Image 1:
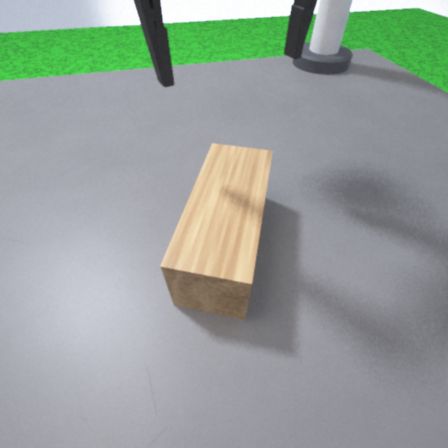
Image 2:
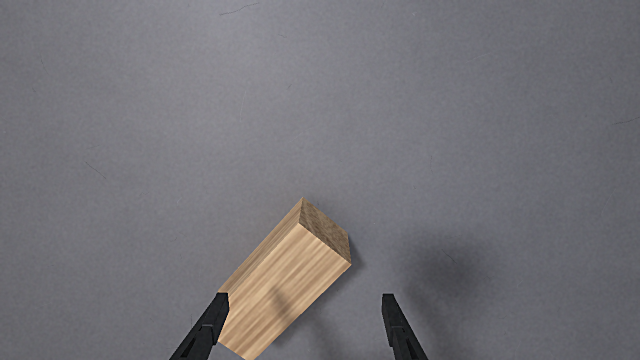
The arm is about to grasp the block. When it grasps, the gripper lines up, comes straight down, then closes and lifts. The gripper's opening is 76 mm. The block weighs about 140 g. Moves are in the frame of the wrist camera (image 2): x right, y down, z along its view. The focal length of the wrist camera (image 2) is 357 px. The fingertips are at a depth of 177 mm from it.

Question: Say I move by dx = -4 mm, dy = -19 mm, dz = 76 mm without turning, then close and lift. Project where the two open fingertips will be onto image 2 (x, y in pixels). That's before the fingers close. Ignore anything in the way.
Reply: (250, 238) and (356, 238)

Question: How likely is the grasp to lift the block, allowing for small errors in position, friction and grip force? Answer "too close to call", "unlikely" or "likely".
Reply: unlikely
